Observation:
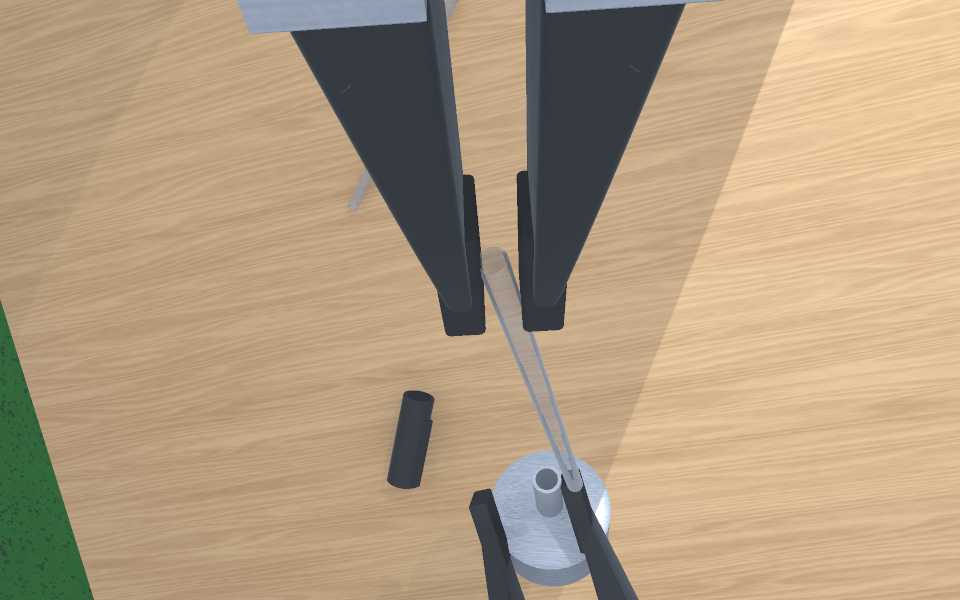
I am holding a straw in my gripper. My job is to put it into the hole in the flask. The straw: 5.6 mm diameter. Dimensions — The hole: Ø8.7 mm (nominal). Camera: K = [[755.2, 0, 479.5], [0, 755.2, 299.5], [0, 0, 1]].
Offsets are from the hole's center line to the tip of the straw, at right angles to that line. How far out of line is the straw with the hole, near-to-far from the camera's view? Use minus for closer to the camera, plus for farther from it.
-9.8 mm

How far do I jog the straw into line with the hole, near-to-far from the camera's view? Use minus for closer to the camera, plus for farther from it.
+9.8 mm

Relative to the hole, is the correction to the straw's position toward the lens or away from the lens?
Away from the lens

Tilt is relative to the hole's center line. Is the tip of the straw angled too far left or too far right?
Too far right

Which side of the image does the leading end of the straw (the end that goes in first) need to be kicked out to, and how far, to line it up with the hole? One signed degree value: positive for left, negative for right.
5°

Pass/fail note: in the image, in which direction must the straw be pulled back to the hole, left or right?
Left

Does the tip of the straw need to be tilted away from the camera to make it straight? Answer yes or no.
no

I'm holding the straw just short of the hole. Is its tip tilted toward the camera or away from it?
Away from the camera.
